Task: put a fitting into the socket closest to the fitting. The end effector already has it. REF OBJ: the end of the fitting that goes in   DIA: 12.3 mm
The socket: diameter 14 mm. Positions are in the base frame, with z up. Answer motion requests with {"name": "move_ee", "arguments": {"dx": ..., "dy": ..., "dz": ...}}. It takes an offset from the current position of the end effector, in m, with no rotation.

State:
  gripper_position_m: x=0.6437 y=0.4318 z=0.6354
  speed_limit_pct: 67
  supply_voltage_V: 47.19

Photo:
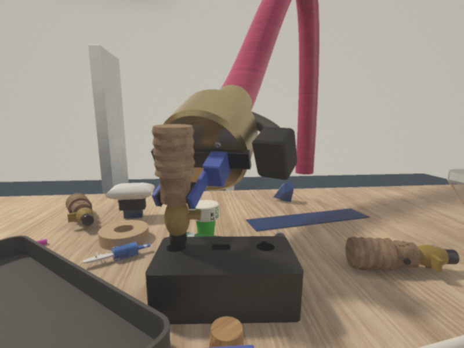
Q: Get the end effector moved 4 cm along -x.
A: {"name": "move_ee", "arguments": {"dx": -0.0400, "dy": 0.0000, "dz": 0.0000}}
